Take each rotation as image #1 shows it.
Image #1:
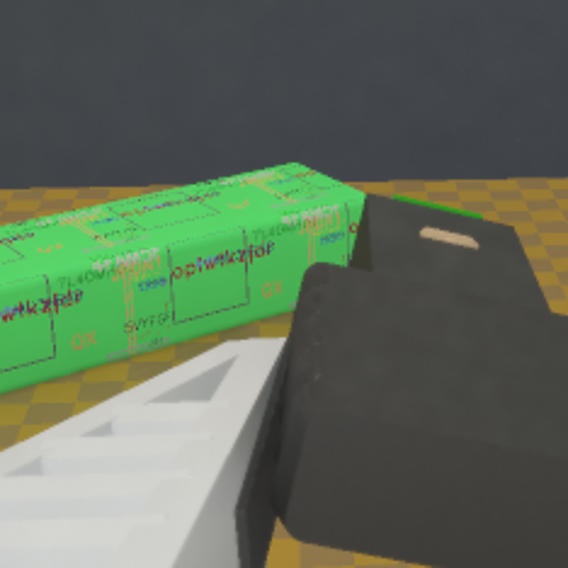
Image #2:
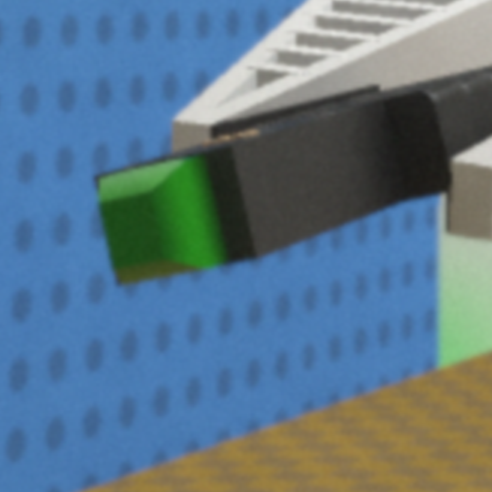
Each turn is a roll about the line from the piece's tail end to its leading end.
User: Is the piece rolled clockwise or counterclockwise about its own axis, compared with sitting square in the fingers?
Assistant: Clockwise
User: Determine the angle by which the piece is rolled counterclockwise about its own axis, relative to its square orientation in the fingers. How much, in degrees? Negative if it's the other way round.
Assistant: -17
